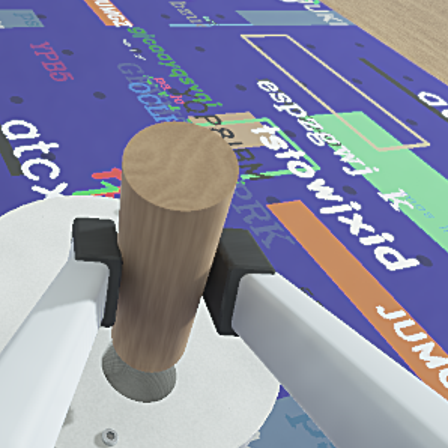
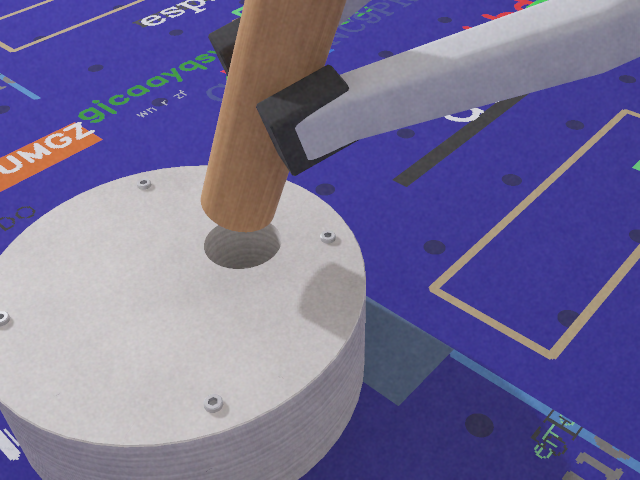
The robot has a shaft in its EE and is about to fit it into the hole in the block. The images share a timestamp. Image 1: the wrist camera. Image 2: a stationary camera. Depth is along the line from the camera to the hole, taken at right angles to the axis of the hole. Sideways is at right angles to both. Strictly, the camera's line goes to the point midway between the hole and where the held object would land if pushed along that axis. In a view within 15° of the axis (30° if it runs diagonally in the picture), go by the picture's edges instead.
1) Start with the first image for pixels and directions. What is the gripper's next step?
Tilt the shaft's rear end 5 degrees right and 18 degrees away from the camera, pivoting on its lower end. Move the shaft 1.0 mm right. Then push it straight in.
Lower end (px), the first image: [148, 335]
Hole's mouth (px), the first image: [138, 367]
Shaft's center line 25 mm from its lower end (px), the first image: [156, 293]
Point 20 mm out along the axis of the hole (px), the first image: [157, 324]
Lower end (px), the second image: [238, 204]
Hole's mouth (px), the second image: [242, 242]
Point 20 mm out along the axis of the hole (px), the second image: [235, 187]
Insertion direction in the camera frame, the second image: [0.03, 0.75, 0.66]
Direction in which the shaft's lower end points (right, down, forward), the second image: [-0.28, 0.66, 0.70]
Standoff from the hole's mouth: 14.8 mm
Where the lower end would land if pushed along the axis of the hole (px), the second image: [243, 244]
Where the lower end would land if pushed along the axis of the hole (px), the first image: [135, 366]
